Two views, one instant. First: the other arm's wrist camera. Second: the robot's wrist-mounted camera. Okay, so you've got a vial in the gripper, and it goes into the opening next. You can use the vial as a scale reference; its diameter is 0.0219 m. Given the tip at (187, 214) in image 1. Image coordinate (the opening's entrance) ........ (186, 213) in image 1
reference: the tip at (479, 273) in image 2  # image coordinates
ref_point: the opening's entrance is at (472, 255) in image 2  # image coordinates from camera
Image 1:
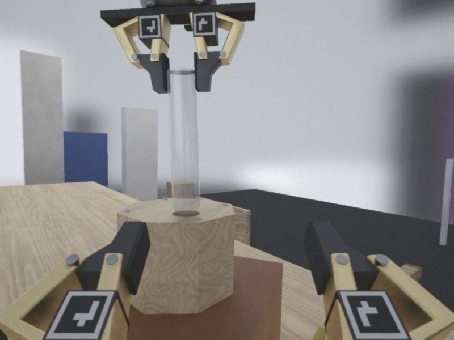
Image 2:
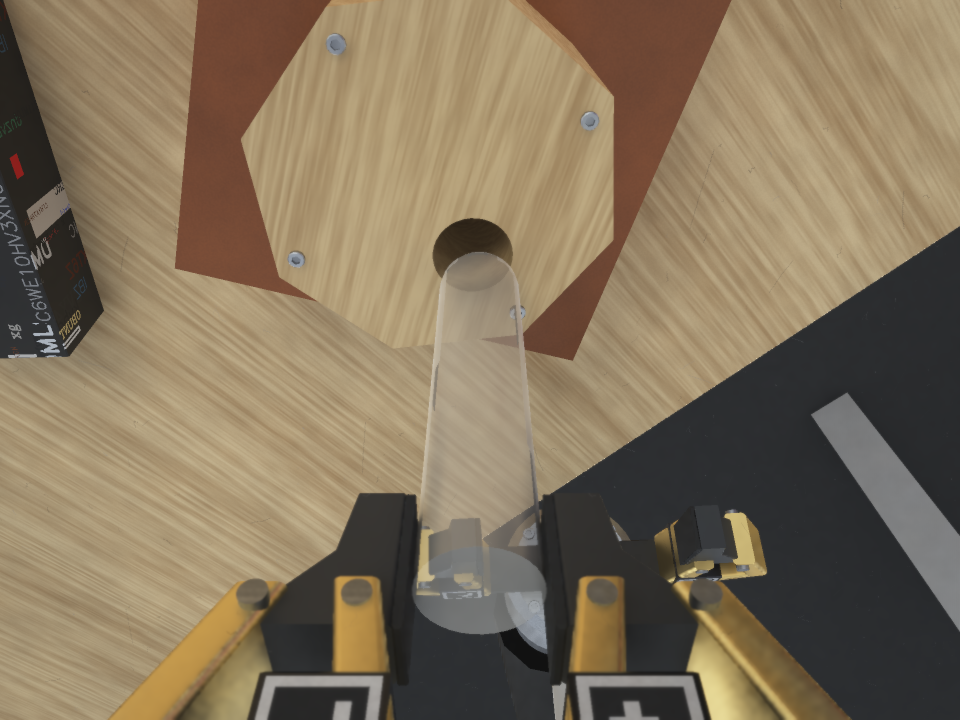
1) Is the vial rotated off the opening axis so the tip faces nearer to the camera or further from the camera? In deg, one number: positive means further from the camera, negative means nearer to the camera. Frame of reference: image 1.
0
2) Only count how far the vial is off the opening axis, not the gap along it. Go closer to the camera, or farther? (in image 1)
Farther.
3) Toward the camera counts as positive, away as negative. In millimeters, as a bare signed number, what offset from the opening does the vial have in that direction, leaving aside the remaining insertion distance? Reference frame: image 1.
5.8
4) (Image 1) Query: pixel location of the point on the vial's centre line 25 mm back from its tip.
(185, 183)
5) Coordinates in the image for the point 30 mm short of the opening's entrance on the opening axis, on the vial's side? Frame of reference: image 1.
(186, 177)
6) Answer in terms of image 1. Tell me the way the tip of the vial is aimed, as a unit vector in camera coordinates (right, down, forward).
[0.03, 1.00, 0.09]
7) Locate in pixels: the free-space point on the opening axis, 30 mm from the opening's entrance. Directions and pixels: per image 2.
(477, 307)
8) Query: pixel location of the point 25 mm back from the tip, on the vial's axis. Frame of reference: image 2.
(479, 318)
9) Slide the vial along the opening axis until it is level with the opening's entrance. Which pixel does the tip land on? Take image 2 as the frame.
(479, 273)
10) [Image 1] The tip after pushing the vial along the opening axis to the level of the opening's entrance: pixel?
(187, 215)
